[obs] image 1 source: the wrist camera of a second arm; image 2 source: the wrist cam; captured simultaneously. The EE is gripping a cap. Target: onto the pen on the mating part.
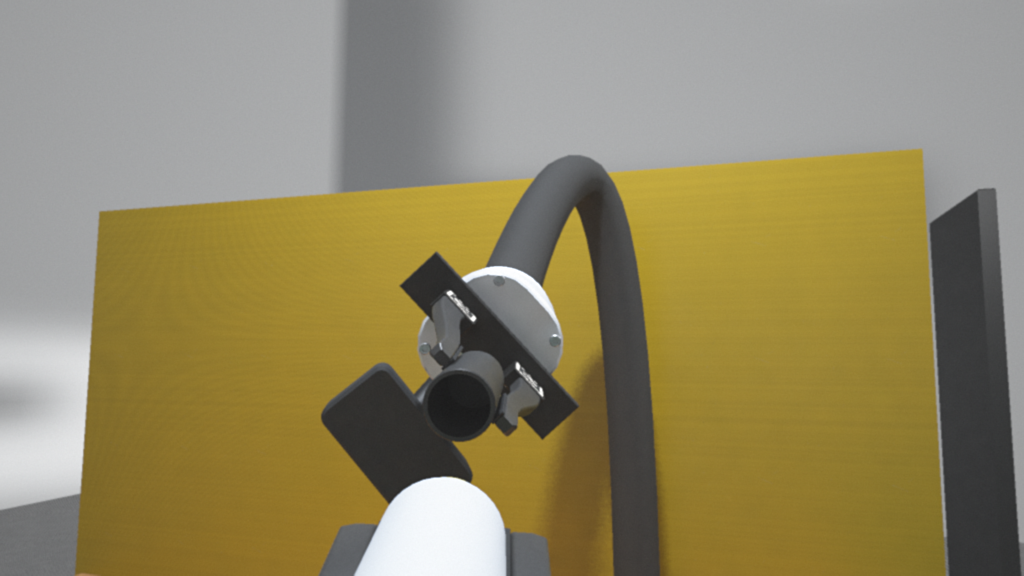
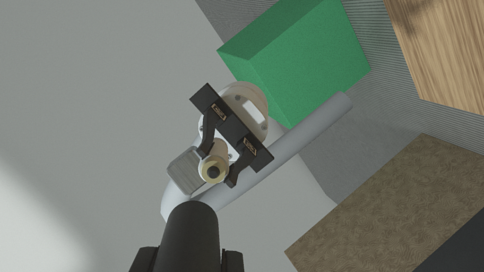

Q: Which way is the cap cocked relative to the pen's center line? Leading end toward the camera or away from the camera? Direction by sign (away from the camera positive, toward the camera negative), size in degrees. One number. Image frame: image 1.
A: 0

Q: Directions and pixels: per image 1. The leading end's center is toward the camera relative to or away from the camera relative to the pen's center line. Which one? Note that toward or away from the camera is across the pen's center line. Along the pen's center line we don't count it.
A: toward

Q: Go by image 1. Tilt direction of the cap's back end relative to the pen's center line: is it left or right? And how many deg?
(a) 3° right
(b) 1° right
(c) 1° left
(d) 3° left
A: a

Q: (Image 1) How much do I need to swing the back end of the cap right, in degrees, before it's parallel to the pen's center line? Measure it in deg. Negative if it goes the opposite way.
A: -3
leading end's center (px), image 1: (459,405)
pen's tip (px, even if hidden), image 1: (449,508)
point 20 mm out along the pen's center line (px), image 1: (456,473)
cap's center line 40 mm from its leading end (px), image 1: (472,383)
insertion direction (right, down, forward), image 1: [0.02, 0.02, -1.00]
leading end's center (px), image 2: (192,224)
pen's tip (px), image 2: (213,174)
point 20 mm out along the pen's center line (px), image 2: (211,185)
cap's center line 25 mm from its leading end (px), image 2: (188,262)
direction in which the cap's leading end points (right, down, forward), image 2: [-0.10, -0.18, 0.98]
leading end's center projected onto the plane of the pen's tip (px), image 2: (203,178)
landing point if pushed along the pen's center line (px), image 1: (436,475)

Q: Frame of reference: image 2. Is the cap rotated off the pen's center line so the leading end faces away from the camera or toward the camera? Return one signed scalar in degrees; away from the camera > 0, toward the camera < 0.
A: -1
